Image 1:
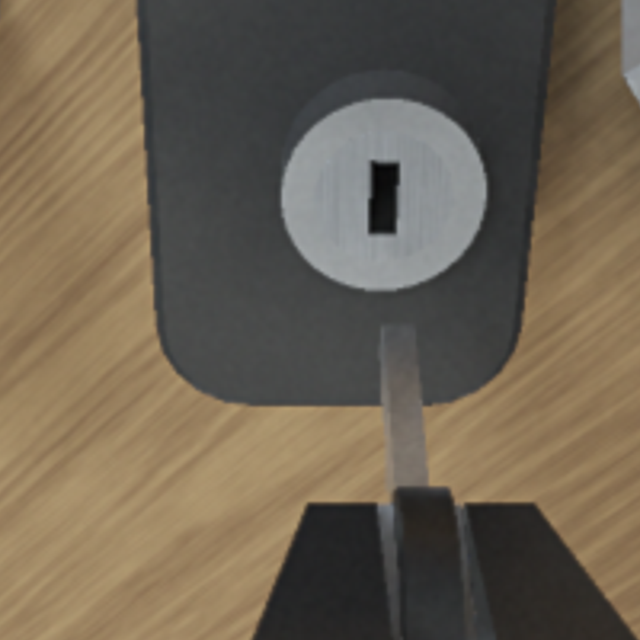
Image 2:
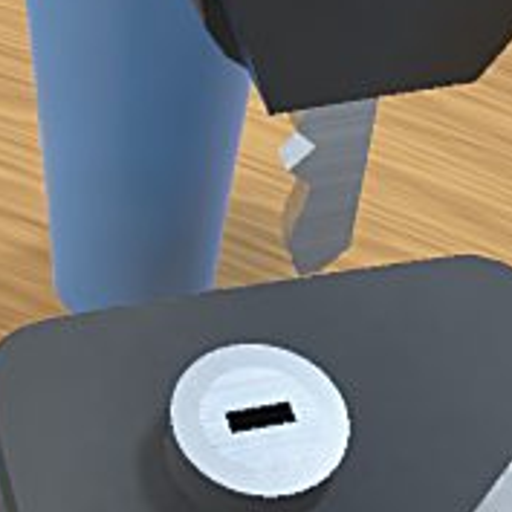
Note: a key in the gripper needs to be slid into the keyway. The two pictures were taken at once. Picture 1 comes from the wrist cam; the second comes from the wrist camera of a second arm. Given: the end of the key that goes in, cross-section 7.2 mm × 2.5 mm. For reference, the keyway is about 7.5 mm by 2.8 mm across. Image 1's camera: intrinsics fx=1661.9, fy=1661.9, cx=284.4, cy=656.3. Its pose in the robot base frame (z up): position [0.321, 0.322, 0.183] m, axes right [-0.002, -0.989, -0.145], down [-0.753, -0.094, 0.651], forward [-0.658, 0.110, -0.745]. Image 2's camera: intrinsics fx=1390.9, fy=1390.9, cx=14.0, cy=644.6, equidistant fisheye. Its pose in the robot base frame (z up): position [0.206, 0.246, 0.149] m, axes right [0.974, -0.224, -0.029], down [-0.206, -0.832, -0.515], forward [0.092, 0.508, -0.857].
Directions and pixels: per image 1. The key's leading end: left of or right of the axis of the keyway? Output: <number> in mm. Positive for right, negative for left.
0.0
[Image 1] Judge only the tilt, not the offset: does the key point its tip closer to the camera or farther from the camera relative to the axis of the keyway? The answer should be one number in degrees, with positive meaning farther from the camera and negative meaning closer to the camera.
-5
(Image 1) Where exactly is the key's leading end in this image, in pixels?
(395, 339)
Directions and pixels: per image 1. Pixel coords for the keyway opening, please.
(383, 198)
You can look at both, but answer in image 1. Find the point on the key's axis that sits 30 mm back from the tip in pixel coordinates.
(414, 590)
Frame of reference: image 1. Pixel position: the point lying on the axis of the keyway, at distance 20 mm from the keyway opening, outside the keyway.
(392, 303)
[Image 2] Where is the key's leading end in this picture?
(304, 263)
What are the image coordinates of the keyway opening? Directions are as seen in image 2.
(260, 417)
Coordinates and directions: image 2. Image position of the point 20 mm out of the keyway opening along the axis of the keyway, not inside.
(292, 304)
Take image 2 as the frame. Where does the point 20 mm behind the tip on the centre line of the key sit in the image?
(328, 113)
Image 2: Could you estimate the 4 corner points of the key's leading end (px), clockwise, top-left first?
(289, 255), (311, 250), (320, 271), (298, 276)
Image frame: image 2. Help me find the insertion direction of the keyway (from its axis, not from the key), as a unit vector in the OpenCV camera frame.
[0.00, 0.40, 0.92]
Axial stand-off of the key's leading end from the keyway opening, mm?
26.2 mm
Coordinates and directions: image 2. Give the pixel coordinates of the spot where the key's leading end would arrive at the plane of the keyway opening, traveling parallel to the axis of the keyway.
(261, 417)
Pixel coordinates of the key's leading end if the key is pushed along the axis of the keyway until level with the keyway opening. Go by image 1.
(383, 197)
